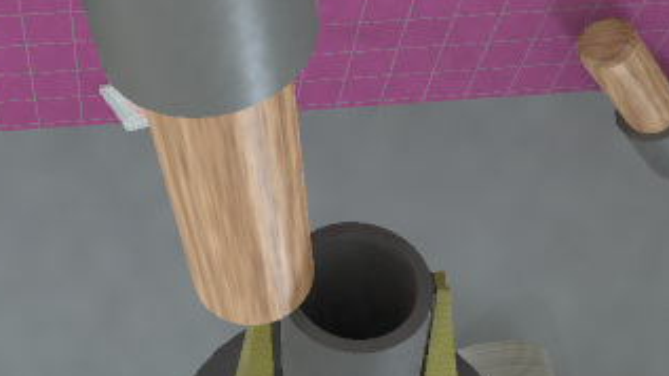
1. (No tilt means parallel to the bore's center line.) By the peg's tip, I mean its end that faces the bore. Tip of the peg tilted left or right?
Right
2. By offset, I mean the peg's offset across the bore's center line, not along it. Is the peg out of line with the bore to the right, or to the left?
left
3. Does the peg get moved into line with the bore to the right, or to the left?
right
